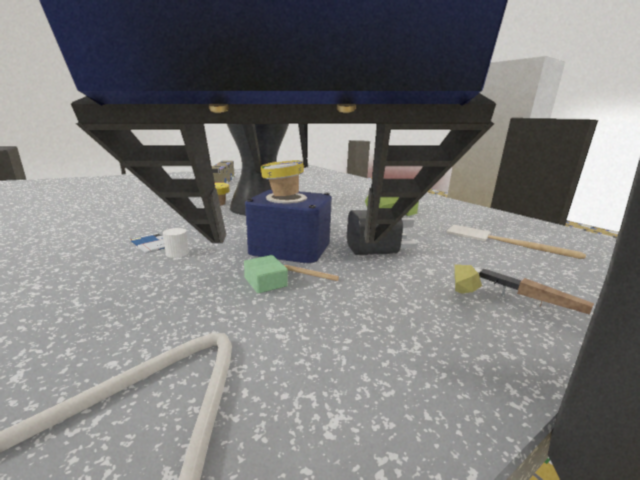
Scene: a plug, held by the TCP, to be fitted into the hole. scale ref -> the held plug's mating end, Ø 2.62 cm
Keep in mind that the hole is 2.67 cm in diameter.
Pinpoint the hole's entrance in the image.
(286, 196)
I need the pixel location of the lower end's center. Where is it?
(286, 193)
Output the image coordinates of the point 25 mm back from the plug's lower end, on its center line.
(282, 164)
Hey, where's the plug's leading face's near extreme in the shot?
(286, 195)
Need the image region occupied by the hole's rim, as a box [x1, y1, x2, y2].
[271, 193, 301, 200]
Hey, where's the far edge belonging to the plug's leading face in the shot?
(286, 190)
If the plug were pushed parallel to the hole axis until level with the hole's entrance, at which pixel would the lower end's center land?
(286, 195)
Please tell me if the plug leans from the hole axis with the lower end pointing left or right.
Right
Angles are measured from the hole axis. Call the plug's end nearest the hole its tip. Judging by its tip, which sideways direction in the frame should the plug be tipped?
Left
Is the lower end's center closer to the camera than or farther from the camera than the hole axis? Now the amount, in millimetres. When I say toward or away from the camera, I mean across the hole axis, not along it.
Hard to tell from this view: somewhere between 4 mm closer and 12 mm farther. A closer look or another angle would help.
